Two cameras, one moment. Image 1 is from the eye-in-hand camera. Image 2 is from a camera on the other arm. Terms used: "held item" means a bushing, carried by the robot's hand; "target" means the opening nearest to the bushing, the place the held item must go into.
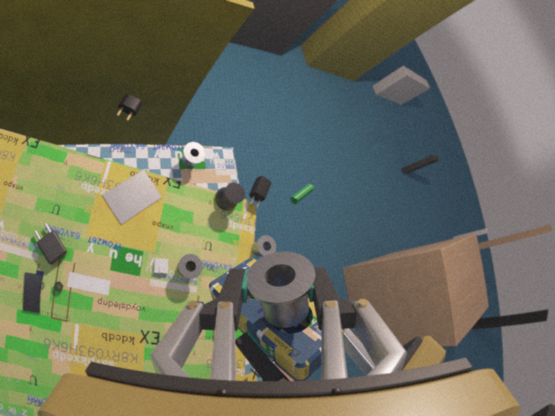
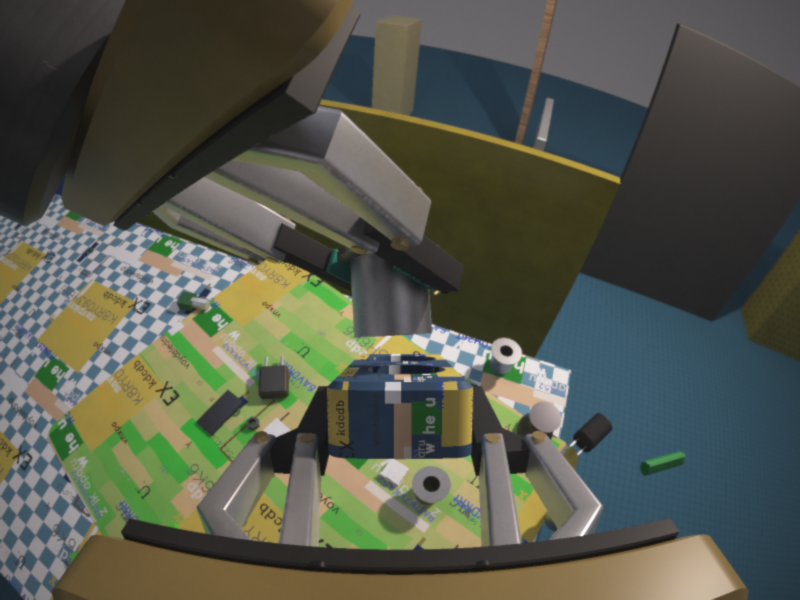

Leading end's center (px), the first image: x=285, y=308
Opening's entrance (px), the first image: x=291, y=315
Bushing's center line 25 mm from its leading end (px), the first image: x=281, y=281
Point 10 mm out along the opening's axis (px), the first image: x=290, y=306
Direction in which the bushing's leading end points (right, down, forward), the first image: [0.12, 0.83, 0.55]
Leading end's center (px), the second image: x=393, y=335
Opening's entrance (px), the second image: x=406, y=369
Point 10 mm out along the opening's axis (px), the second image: x=406, y=341
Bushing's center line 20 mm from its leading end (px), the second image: x=389, y=279
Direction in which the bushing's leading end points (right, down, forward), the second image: [0.06, 0.99, -0.09]
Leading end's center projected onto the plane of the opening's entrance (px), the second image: x=393, y=369
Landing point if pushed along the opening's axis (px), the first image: x=286, y=320
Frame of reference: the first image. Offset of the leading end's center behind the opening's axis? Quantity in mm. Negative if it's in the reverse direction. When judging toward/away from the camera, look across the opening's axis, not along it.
-3.6
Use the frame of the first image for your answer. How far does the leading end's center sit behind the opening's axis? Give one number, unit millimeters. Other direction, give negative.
-3.6
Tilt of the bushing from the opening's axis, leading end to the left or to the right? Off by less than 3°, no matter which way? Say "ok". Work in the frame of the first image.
Right
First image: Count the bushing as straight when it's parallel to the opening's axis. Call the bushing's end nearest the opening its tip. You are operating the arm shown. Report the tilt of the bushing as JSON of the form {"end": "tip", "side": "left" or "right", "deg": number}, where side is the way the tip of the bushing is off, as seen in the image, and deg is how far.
{"end": "tip", "side": "right", "deg": 5}
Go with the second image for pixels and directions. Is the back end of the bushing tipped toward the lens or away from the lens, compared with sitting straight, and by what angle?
Away from the lens, 3°
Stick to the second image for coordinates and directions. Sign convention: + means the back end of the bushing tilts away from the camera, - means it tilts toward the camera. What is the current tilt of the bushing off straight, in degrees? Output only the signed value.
+3
